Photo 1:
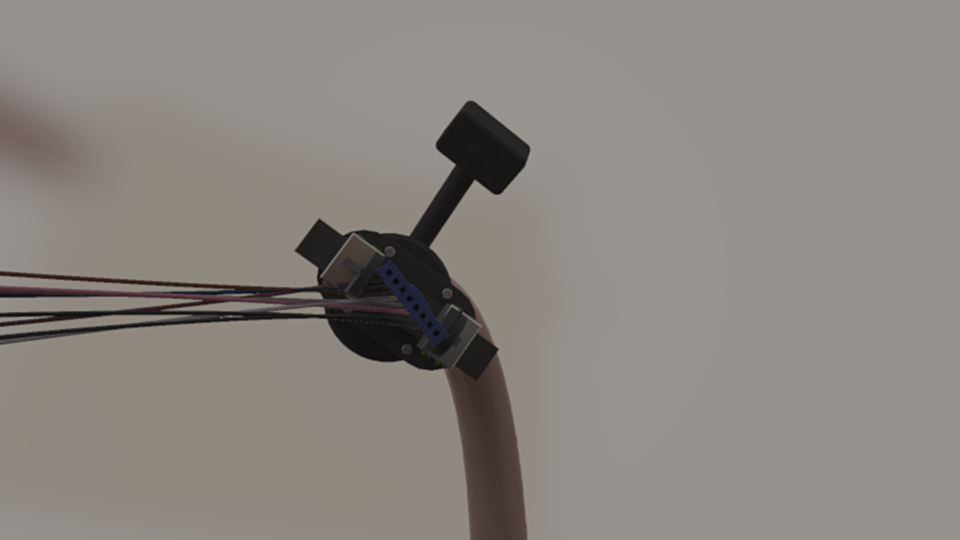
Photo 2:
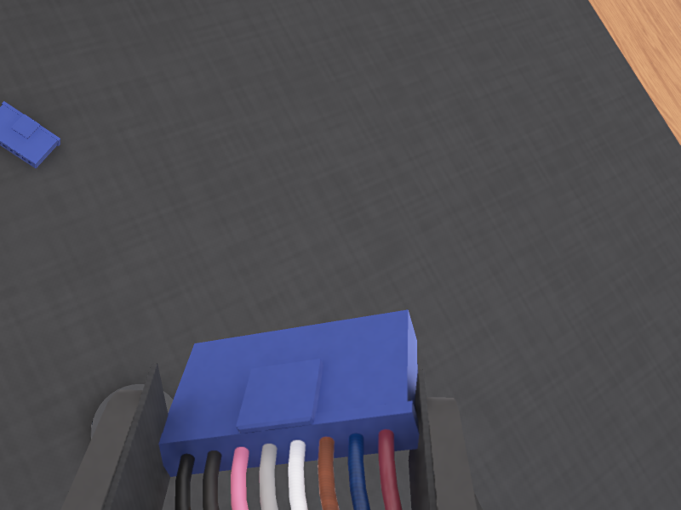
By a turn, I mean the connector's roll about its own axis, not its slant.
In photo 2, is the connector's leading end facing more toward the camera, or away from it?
Away
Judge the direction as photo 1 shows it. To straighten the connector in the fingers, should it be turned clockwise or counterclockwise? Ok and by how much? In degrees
Counterclockwise, 16.1°
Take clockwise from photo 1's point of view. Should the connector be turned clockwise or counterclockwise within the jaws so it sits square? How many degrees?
Counterclockwise, 16.1°
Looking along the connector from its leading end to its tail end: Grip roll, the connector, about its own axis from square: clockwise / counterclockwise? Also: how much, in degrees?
Clockwise, 16.1°
